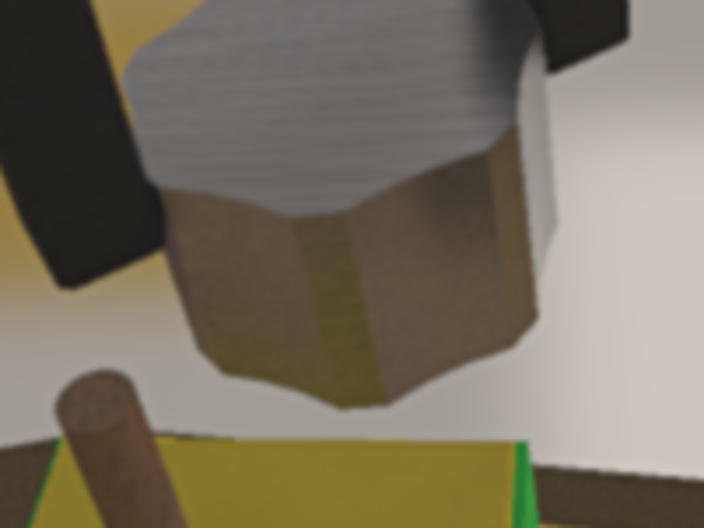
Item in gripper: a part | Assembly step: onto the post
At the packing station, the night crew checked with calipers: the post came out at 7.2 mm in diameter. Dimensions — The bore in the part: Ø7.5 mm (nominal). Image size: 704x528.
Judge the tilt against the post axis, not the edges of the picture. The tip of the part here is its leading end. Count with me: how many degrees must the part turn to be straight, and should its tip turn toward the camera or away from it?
1.9 degrees, toward the camera.
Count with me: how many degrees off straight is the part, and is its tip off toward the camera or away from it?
1.9 degrees, away from the camera.
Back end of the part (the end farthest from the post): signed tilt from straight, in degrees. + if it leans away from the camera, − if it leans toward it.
-1.9°
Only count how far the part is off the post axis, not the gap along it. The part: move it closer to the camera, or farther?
Closer
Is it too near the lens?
No
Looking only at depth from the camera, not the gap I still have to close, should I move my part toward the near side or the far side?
Toward the near side.
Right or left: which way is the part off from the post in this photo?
It's off to the right.
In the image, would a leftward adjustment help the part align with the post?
Yes
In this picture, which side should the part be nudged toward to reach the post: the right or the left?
It should be nudged toward the left.
